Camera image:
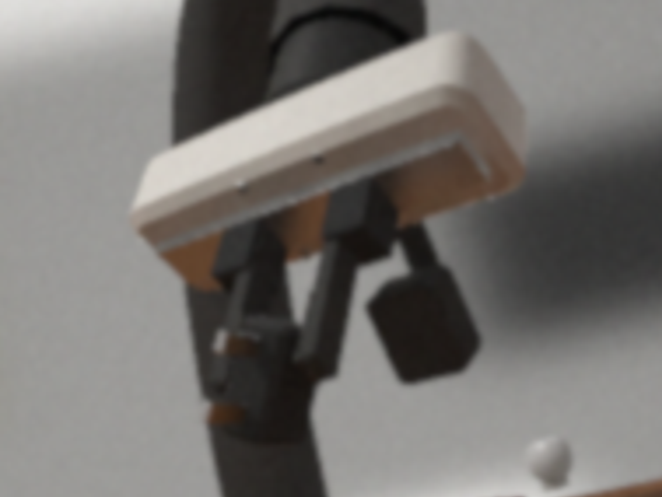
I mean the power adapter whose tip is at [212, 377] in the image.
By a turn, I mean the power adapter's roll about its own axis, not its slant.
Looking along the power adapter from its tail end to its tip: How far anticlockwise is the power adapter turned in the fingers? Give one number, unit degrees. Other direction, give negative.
27

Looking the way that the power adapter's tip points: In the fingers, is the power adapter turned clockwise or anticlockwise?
Anticlockwise

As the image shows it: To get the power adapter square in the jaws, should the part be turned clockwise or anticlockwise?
Anticlockwise
